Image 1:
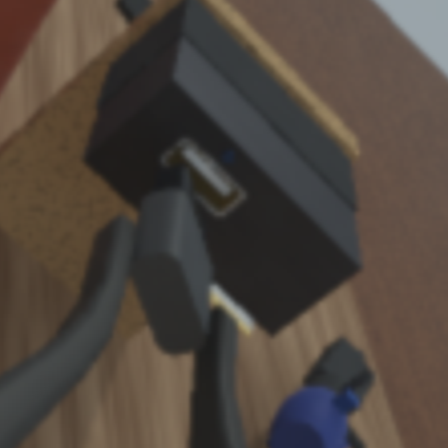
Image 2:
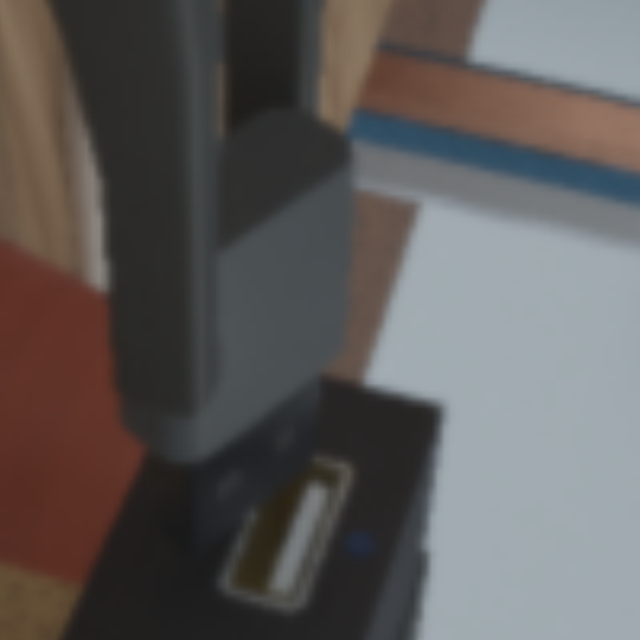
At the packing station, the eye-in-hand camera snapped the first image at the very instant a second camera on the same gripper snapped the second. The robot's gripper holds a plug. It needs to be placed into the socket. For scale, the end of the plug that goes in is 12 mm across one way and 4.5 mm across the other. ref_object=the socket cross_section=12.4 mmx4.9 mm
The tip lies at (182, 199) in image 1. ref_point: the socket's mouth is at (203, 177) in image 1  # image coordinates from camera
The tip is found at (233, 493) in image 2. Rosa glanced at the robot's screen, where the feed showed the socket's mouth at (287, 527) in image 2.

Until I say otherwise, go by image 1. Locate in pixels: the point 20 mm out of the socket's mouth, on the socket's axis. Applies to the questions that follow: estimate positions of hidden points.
(196, 243)
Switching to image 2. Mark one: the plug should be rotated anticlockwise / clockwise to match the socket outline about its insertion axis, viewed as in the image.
anticlockwise
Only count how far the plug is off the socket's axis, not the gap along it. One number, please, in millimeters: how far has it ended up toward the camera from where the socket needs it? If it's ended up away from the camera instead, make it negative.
-1.3 mm
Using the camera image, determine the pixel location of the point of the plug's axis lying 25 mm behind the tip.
(234, 239)
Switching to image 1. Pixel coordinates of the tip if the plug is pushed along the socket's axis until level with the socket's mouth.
(183, 193)
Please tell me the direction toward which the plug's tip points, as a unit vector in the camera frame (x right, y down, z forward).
[0.00, -0.43, 0.90]
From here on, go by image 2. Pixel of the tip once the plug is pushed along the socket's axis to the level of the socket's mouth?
(233, 511)
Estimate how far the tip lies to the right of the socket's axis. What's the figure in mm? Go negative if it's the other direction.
-3.8
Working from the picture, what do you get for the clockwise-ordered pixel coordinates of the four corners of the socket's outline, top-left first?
(280, 453), (345, 470), (295, 605), (226, 587)
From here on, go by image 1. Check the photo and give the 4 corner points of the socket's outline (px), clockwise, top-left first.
(163, 160), (186, 140), (242, 195), (219, 214)
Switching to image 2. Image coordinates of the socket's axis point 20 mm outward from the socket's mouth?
(296, 337)
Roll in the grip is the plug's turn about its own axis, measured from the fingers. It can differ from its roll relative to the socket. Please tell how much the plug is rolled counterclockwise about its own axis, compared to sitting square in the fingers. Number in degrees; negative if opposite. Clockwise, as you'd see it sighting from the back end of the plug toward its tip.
-27
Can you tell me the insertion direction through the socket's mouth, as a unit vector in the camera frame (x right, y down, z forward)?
[-0.02, 0.65, 0.76]
